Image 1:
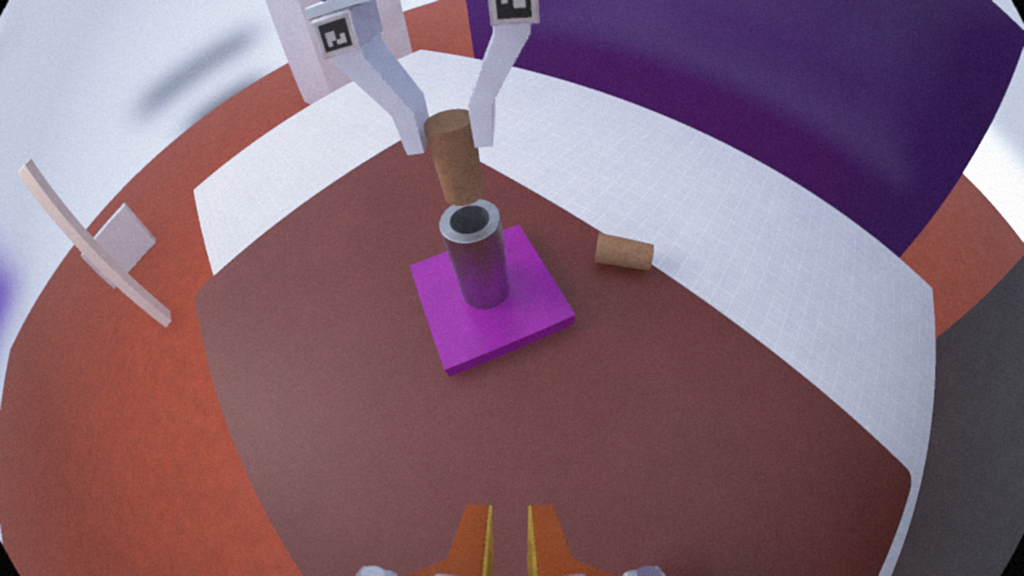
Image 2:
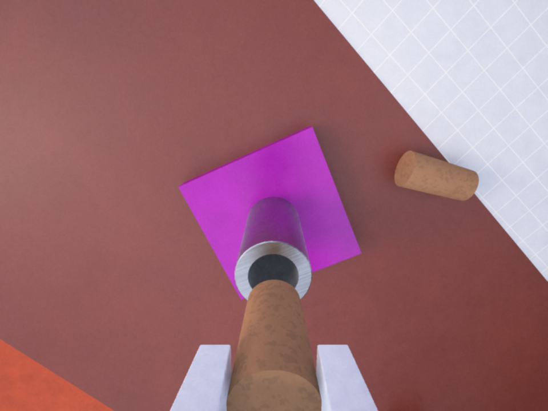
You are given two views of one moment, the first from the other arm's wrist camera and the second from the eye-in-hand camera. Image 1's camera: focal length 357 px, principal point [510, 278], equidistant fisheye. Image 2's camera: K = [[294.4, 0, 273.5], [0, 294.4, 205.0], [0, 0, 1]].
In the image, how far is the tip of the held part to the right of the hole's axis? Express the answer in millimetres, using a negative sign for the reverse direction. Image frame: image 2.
0.3

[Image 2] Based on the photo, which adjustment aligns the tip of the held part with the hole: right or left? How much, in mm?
0.3 mm left

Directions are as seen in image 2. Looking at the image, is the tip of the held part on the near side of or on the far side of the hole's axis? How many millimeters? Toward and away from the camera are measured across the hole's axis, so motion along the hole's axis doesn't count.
0.1 mm to the near side

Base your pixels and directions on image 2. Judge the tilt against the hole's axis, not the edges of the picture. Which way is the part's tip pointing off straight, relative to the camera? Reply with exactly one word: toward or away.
away

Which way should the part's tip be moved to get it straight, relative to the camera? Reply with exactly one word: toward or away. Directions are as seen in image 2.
toward
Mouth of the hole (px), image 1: [469, 219]
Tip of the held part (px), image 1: [464, 193]
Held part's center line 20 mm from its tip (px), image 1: [457, 162]
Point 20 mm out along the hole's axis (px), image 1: [463, 192]
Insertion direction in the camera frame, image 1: [0.08, 0.58, 0.81]
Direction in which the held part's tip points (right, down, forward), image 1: [0.08, 0.61, 0.79]
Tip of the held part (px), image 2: [274, 303]
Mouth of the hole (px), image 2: [273, 276]
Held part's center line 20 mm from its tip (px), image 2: [274, 339]
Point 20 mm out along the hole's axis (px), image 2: [273, 304]
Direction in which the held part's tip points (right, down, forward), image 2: [0.00, -0.27, 0.96]
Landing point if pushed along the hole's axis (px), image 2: [273, 276]
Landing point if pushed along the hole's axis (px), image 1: [469, 218]
